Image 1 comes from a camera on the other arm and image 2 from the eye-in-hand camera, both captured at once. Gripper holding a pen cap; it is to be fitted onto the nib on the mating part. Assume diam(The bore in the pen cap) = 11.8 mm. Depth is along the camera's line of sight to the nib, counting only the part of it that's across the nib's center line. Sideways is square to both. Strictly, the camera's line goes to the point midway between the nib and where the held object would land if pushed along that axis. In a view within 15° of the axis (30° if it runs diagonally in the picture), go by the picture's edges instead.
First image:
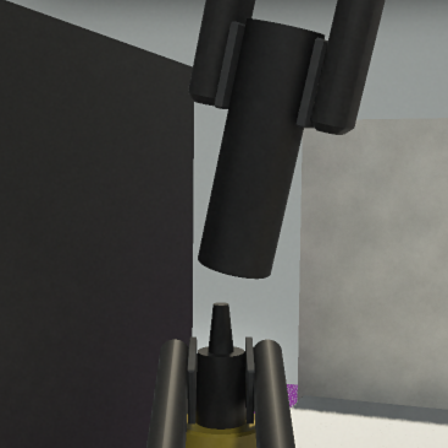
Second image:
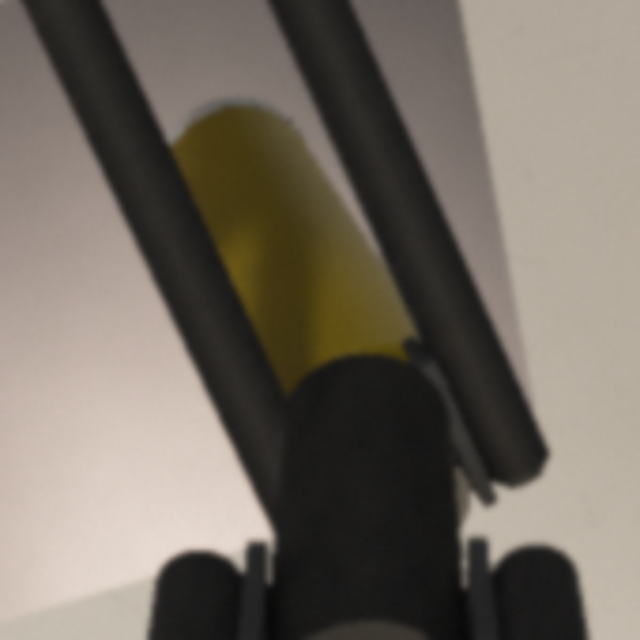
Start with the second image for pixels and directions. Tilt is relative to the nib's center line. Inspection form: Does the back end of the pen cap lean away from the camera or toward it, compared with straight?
The back end leans 6.3° toward the camera.
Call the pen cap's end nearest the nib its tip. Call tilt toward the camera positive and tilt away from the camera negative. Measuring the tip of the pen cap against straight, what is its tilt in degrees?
-6.3°
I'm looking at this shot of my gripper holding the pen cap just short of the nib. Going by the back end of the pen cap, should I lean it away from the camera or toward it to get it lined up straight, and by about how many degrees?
Away from the camera, 6.3°
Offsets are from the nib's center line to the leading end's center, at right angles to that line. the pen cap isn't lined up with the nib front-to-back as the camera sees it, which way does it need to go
back, away from the camera
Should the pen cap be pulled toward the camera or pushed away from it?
pushed
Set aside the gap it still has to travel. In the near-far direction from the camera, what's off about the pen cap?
It's too near the camera.
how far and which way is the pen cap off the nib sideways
0.9 mm left
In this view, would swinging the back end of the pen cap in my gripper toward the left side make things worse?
Yes
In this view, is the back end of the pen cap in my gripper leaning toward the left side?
Yes
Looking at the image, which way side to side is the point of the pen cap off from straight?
Right
